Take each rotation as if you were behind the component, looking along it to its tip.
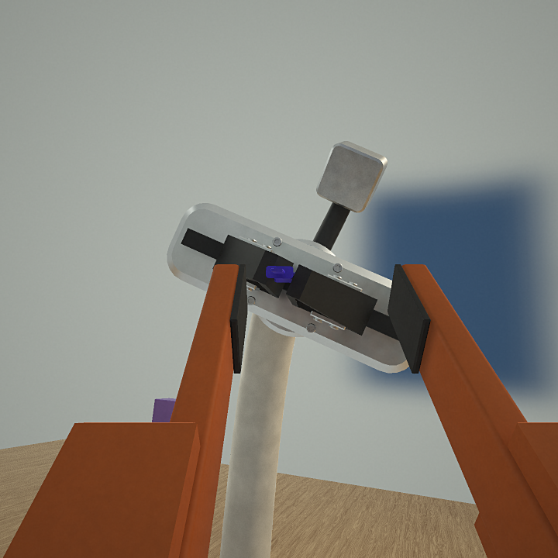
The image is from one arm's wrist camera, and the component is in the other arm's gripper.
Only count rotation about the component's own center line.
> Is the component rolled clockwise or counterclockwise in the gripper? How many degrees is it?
Clockwise, 22 deg
